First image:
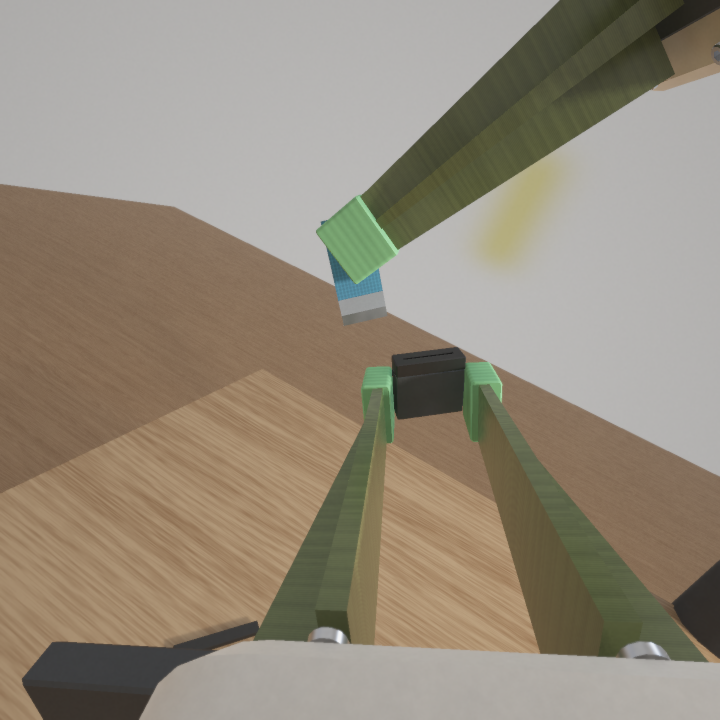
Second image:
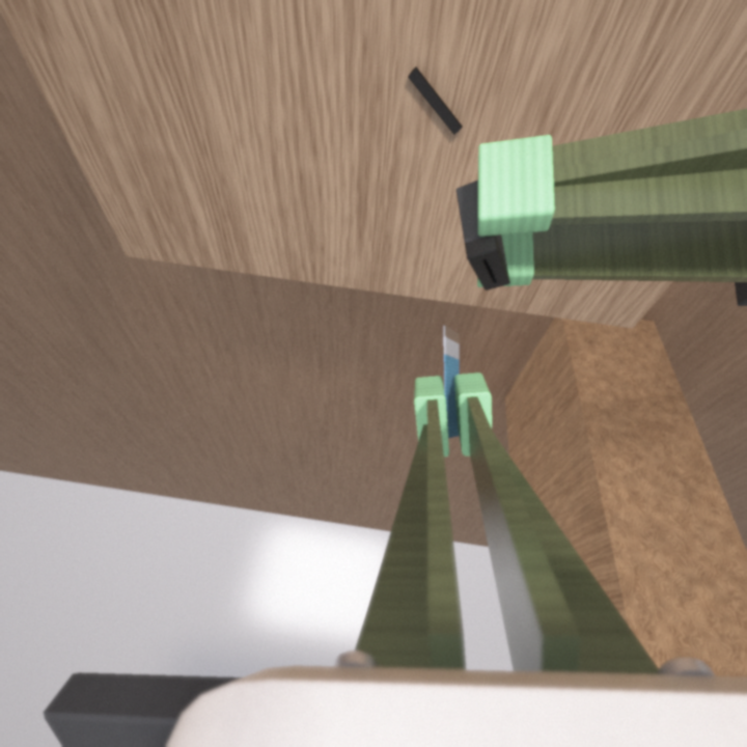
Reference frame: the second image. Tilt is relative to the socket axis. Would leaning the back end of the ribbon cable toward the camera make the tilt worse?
No

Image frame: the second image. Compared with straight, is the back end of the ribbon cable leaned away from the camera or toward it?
Away from the camera

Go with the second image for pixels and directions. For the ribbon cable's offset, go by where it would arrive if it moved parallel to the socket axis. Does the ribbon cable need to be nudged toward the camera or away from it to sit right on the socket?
Toward it

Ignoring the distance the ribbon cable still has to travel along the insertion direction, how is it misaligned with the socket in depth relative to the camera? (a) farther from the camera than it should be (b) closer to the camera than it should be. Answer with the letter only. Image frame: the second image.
a

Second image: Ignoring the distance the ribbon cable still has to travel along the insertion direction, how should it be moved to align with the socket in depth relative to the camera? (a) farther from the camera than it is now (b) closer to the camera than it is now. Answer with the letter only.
b

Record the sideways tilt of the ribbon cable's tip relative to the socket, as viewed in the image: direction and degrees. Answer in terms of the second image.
Right, 7°

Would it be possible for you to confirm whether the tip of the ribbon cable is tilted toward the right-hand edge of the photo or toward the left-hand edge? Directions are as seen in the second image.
It is tilted toward the right-hand edge.

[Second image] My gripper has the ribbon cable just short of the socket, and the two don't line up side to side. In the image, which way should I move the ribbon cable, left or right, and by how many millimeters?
Right, 15.2 mm

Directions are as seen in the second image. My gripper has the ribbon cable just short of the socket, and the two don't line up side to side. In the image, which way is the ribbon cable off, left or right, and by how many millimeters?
Left, 15.2 mm
